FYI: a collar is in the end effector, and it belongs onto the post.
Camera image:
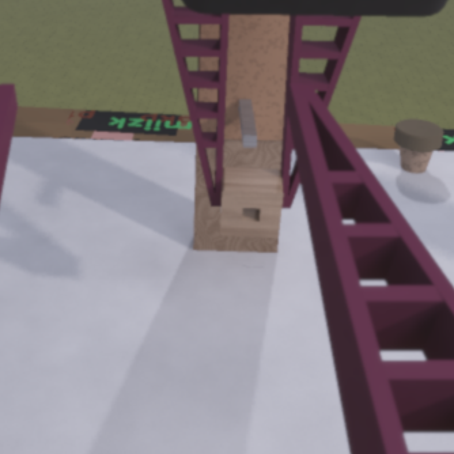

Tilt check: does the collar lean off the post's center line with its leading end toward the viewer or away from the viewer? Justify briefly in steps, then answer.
If it were straight, the collar would be seen about 30° from end-on
It's seen about 39° from end-on
Its tail end leans 39 - 30 = 9° away from the viewer, so its leading end points toward the viewer
=> Toward
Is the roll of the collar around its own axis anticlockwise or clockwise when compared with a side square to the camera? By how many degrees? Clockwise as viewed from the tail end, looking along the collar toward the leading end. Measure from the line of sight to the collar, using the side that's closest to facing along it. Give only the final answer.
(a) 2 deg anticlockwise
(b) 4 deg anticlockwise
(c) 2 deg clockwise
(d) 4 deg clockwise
d
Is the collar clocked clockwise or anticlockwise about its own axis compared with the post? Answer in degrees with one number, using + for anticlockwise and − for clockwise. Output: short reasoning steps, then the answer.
Across its leading end, its midline runs from (221, 189) to (279, 191)
Matched to the post, that would run from (221, 189) to (279, 191)
So it's rolled about 0°
=> 0
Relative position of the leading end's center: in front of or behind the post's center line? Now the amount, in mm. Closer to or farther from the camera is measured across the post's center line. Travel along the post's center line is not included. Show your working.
Leading end at (250, 190), post at (250, 141)
Gap along the axis ≈ 40.0 mm
Pushed straight on, it lands at (245, 148)
Its miss has a component of 5.8 px away from the viewer
Scale that way ≈ 1.92 px/mm
Offset = 5.8 / 1.92 = 3.0 mm
=> Behind, 3.0 mm
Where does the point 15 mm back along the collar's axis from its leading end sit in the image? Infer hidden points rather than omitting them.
(251, 214)
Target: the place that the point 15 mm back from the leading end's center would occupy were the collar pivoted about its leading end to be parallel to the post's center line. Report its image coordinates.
(252, 209)
